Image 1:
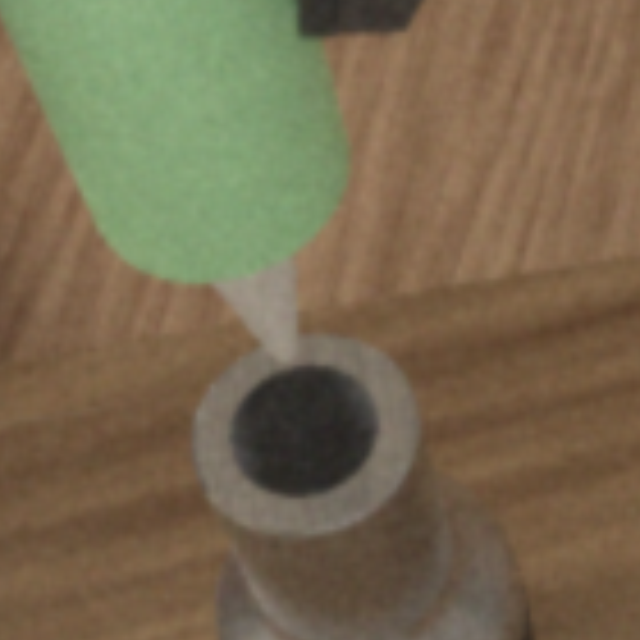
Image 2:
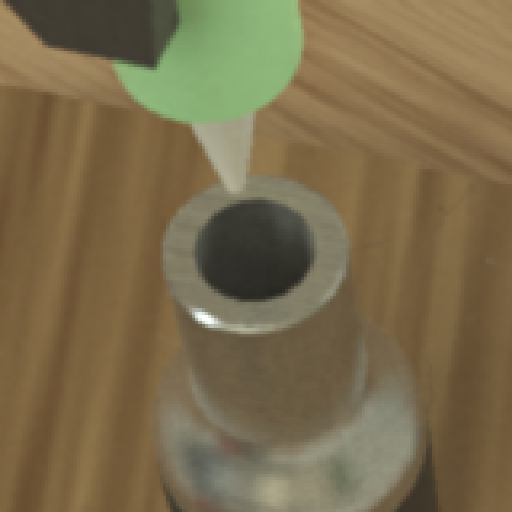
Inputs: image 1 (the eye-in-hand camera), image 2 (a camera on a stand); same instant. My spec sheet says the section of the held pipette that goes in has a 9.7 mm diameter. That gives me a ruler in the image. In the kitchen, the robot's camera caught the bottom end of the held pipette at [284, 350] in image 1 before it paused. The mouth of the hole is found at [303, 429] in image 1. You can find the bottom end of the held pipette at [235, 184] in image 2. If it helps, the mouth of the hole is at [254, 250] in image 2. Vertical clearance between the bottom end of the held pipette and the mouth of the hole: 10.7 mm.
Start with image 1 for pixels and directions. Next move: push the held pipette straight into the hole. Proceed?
Yes. It's lined up and straight, so guide it straight in.
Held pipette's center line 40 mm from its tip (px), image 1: [158, 2]
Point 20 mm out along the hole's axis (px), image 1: [253, 295]
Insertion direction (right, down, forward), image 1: [0.12, 0.40, 0.91]
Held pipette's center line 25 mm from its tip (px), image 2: [204, 29]
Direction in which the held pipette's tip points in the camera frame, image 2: [-0.01, 0.37, 0.93]
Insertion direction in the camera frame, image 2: [-0.01, 0.37, 0.93]
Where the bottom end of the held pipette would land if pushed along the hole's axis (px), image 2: [247, 244]
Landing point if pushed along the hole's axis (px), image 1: [309, 419]
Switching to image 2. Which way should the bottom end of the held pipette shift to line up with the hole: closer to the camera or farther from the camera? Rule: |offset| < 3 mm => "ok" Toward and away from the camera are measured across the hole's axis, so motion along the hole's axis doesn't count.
ok
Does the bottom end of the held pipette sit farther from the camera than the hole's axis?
Yes
